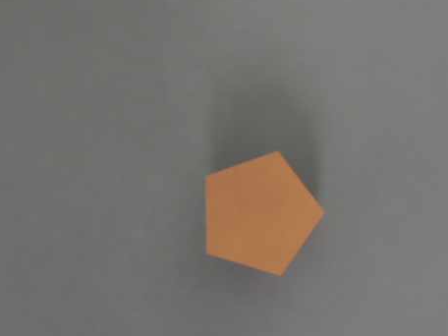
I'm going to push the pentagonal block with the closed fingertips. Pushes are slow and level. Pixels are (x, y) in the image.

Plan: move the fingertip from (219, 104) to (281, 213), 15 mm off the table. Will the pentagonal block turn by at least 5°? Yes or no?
Yes
